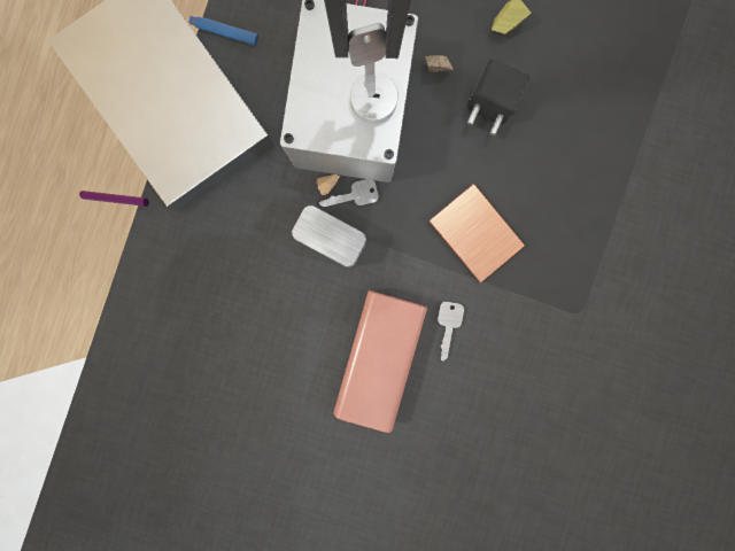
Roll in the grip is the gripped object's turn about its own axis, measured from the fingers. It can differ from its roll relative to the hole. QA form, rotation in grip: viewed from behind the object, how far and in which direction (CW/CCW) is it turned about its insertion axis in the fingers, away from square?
14.9° CCW
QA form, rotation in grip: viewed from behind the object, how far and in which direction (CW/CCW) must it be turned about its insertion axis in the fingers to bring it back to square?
14.9° CW
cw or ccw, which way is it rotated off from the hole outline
ccw
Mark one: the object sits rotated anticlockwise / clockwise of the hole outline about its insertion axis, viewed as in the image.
anticlockwise
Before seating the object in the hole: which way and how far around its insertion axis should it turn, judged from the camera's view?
clockwise 23.3°
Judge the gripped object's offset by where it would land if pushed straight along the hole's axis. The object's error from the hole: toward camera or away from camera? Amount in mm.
Toward camera, 3.9 mm.
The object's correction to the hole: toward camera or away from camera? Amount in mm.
Away from camera, 3.9 mm.
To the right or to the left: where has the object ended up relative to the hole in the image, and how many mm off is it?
To the left, 2.6 mm
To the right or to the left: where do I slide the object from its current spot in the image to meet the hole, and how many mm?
To the right, 2.6 mm
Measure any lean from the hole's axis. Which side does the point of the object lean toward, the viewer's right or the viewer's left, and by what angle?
The viewer's right, 3.4°
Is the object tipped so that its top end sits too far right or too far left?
left
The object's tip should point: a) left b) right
a
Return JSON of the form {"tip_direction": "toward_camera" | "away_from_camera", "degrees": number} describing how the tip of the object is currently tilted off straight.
{"tip_direction": "toward_camera", "degrees": 3.8}
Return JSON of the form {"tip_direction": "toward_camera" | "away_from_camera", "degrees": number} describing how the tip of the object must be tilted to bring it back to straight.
{"tip_direction": "away_from_camera", "degrees": 3.8}
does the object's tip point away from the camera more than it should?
no
